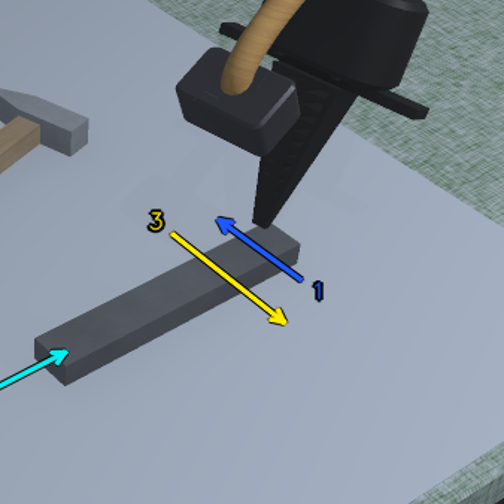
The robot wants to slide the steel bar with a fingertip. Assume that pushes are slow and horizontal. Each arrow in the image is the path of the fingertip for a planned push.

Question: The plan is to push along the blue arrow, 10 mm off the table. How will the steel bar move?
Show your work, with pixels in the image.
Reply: The push goes from (300, 279) to (219, 220).
In the image, it goes mostly left.
The center of mass is at (172, 299).
The push's line passes above the center of mass.
Pushing left, above the center of mass, turns it counterclockwise.
Answer: It slides, and turns counterclockwise by about 25° (seen from above).
